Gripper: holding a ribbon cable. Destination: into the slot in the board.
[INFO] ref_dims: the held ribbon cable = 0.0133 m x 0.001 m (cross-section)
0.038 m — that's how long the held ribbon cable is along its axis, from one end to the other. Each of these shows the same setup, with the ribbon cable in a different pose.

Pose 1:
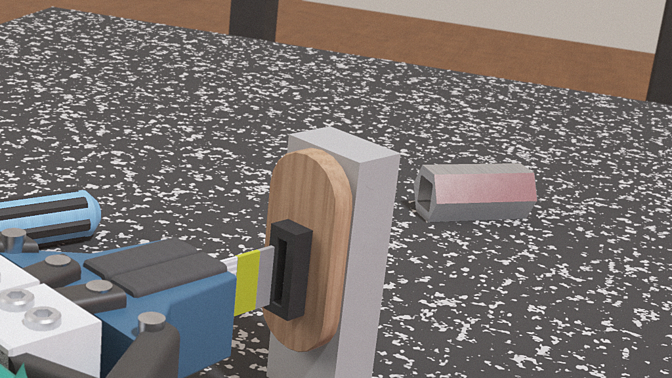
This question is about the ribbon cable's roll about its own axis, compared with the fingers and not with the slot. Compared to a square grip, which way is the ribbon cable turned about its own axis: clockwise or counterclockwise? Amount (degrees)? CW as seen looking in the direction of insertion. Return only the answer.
0°

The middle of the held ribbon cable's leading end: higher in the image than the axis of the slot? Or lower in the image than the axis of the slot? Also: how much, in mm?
0.0 mm

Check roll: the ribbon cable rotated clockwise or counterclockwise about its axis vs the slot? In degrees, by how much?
0°

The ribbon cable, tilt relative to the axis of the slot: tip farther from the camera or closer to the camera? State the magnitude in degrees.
0°

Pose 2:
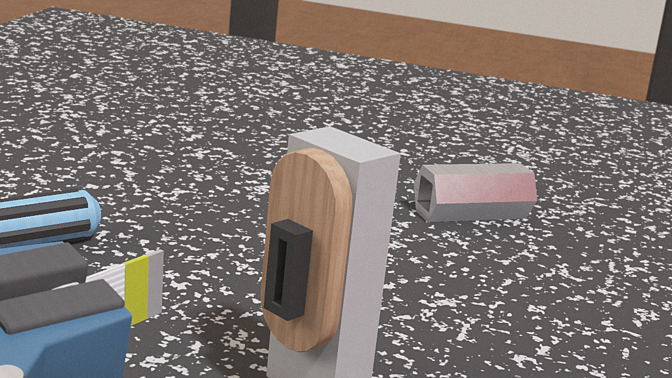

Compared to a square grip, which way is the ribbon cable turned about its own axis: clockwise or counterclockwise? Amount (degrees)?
11° counterclockwise

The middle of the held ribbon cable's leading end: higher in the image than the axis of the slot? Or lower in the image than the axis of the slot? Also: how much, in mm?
5.2 mm higher

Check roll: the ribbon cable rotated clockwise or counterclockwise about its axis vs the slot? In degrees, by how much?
1° counterclockwise

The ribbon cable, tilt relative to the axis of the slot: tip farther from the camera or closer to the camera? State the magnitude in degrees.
6° farther

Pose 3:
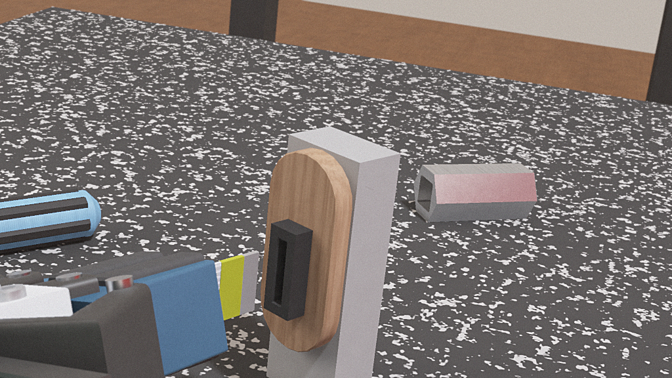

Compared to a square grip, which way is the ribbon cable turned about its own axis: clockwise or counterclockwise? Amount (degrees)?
19° clockwise

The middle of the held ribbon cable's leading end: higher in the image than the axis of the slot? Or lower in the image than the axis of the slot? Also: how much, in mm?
0.1 mm lower

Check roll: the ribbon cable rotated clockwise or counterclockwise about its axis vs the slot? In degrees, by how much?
0°

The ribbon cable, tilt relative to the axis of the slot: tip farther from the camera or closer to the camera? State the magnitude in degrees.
0°

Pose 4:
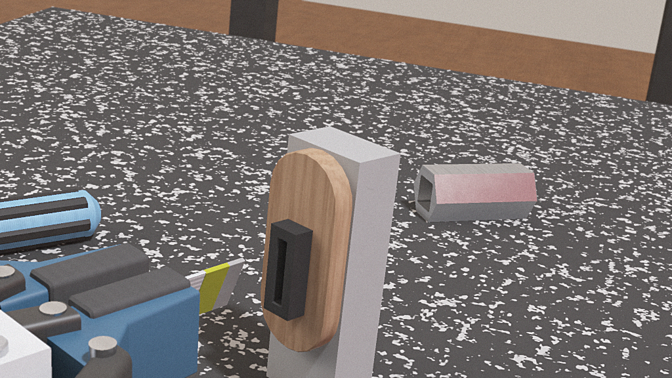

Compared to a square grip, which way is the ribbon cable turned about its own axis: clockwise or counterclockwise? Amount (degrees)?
23° clockwise

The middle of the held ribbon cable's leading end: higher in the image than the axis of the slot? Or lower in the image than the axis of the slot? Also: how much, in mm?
0.9 mm higher

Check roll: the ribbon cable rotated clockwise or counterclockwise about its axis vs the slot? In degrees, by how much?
23° clockwise

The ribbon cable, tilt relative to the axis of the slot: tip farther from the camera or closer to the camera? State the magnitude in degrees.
2° closer
